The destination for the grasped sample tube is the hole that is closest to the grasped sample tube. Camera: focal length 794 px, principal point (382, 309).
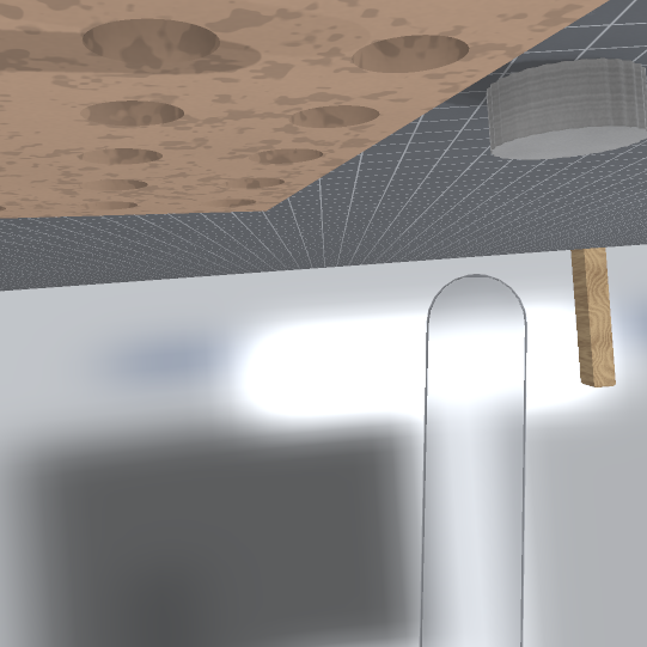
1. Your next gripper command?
Tilt the grasped sample tube's back end 5 degrees right and 4 degrees away from the camera, pivoting on its tip. Move the grasped sample tube 5 mm left and 4 mm towards the camera. Then slide it straight in.
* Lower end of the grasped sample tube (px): (477, 275)
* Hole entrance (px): (410, 55)
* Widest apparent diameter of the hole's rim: 117 px
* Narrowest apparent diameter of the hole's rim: 37 px
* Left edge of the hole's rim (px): (352, 61)
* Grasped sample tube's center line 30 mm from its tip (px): (472, 561)
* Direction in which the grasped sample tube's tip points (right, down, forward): [0.03, -1.00, 0.06]
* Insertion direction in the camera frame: [-0.08, -1.00, -0.01]
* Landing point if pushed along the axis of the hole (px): (461, 62)
